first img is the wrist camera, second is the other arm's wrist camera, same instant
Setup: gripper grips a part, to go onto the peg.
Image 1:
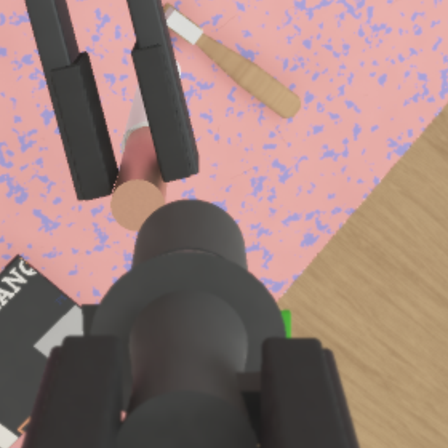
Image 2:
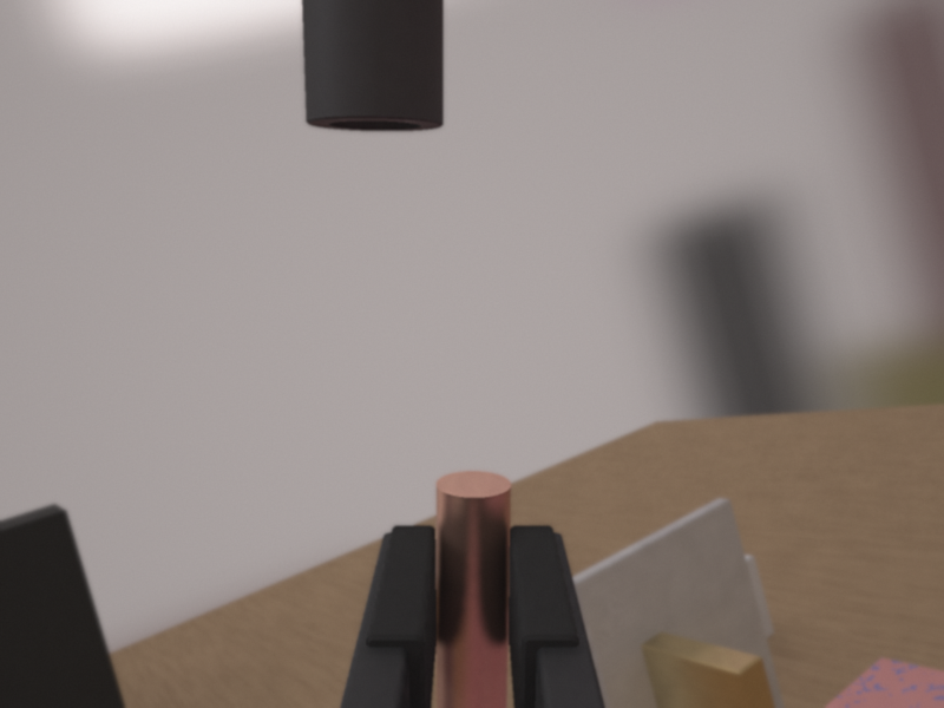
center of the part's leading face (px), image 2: (375, 125)
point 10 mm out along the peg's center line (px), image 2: (473, 425)
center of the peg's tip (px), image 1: (137, 205)
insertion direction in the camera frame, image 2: [-0.01, 0.98, 0.20]
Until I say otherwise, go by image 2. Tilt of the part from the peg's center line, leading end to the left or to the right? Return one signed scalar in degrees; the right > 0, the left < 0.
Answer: 0.0
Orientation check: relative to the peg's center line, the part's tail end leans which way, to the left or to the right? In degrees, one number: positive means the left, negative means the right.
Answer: 0.0
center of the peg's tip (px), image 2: (473, 483)
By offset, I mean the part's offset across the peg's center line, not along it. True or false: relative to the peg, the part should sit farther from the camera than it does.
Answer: True
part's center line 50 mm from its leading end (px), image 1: (187, 390)
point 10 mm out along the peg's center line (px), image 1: (135, 219)
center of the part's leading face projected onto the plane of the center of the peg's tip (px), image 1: (191, 163)
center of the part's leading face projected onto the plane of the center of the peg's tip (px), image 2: (381, 498)
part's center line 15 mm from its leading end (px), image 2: (373, 13)
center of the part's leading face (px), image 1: (189, 251)
